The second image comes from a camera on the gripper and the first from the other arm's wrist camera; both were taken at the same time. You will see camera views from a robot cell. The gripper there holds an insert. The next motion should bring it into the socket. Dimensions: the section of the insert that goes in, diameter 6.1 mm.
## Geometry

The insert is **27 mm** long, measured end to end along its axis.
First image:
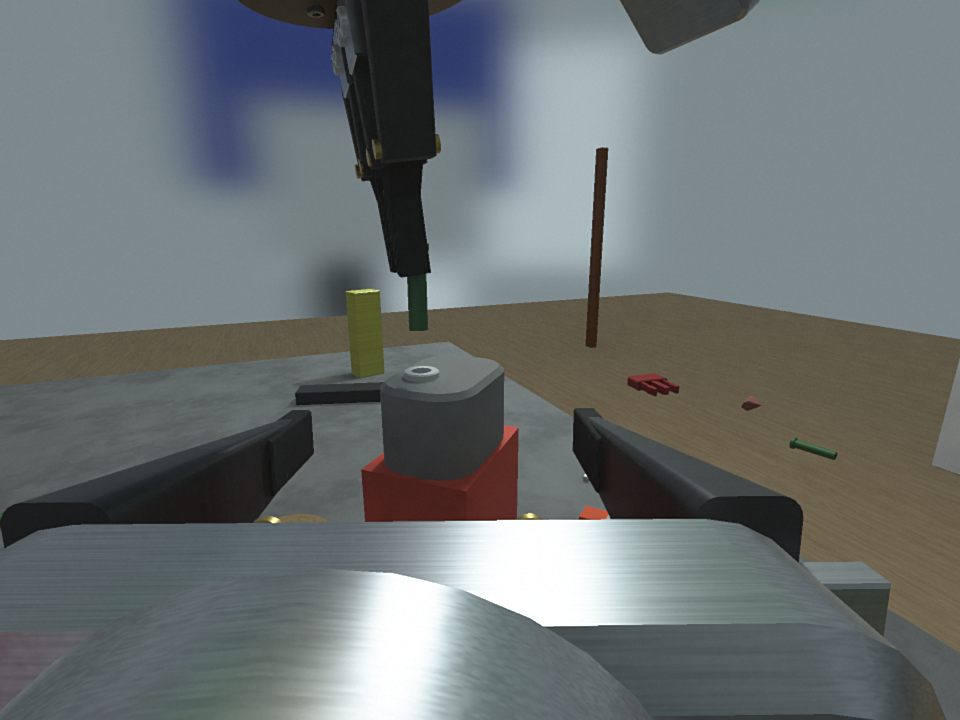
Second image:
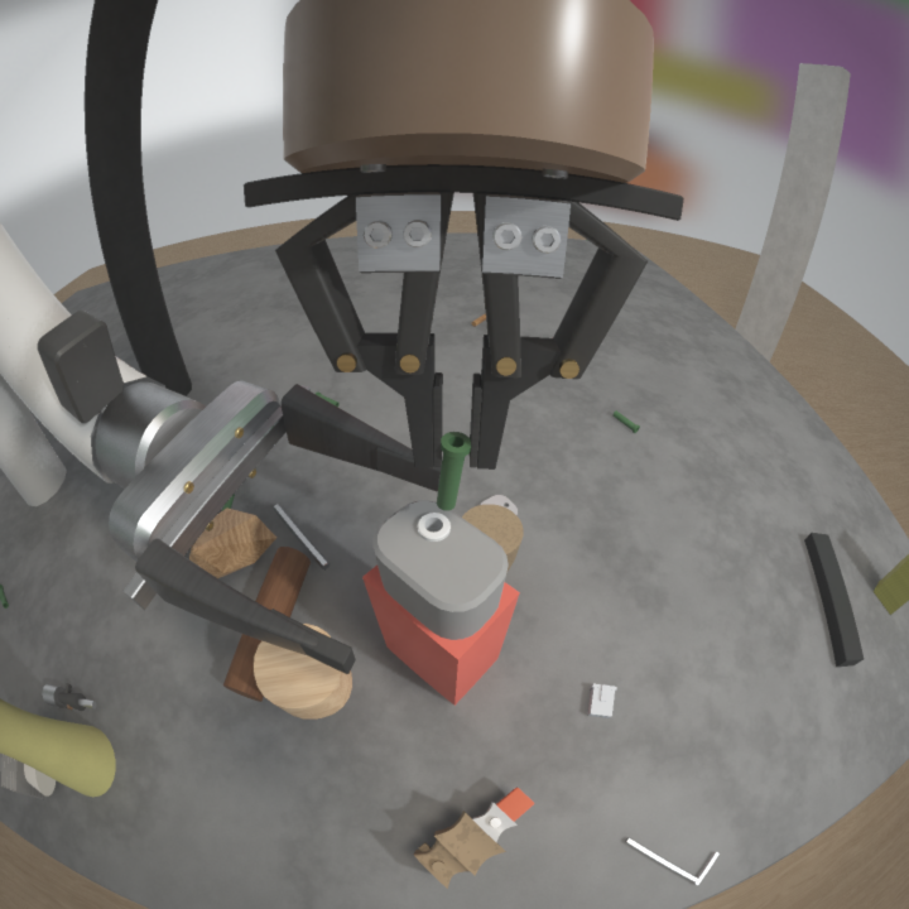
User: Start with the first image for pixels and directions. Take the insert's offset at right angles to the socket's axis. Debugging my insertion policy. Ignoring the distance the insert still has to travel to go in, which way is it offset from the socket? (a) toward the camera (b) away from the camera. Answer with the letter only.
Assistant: b

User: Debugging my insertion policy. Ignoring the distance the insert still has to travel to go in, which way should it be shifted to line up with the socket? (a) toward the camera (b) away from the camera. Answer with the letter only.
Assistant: a

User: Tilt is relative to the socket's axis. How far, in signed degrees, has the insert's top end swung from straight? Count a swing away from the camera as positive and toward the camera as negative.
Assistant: +5.9°
